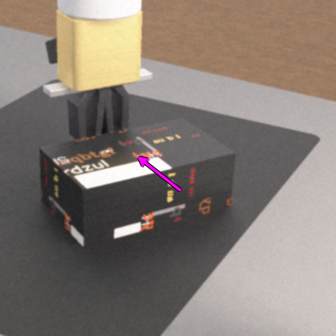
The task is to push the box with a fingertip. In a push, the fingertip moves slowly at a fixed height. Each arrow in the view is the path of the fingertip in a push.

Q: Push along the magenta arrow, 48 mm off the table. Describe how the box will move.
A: It slides along with almost no turn.
